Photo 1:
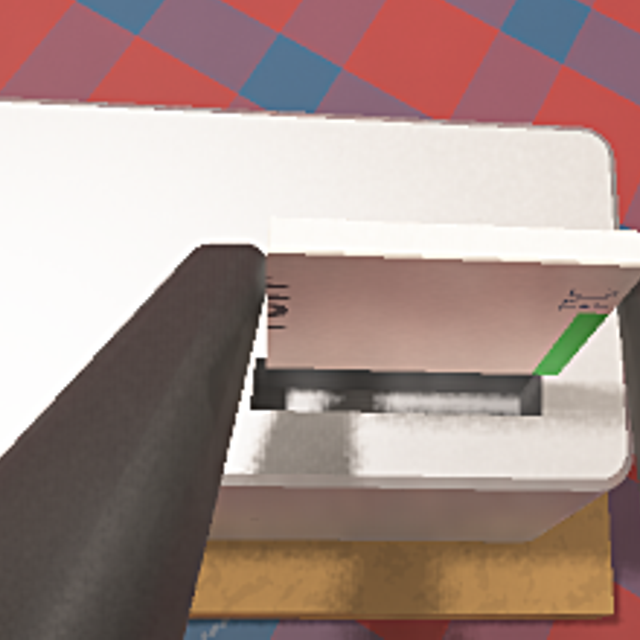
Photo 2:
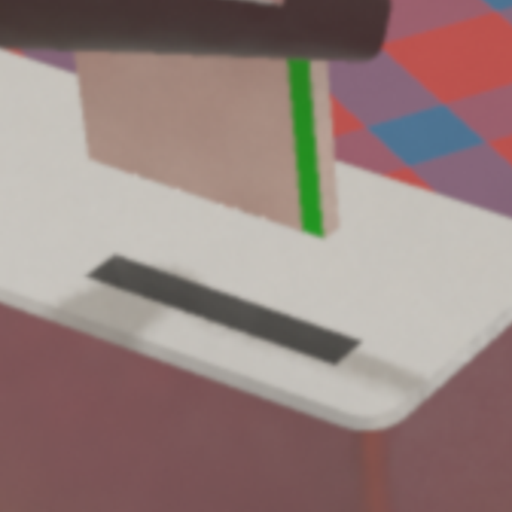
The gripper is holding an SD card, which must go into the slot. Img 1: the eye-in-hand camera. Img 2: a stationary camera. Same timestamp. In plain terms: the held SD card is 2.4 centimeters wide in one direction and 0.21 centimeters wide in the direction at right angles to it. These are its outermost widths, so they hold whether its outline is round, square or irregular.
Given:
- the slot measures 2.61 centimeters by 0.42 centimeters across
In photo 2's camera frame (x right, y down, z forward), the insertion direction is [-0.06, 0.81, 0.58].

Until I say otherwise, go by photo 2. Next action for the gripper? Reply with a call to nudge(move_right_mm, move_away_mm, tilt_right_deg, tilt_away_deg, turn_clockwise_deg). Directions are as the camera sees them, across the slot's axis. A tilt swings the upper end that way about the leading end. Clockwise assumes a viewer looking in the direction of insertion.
nudge(-0.2, 0.1, 0, 0, 0)
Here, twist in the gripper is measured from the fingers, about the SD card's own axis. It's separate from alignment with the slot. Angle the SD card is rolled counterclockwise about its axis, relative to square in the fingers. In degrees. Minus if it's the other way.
0
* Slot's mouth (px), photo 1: [399, 387]
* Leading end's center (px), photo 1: [414, 357]
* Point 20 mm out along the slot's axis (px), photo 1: [421, 332]
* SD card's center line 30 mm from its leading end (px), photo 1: [458, 250]
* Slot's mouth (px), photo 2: [222, 308]
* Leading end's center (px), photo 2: [212, 195]
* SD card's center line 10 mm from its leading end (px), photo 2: [201, 91]
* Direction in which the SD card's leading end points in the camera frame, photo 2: [-0.06, 0.81, 0.58]
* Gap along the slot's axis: 11.5 mm
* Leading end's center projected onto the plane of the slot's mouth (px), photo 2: [224, 309]
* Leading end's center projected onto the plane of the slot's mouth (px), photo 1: [401, 387]
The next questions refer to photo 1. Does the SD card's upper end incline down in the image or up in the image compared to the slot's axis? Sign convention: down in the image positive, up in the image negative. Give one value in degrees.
0
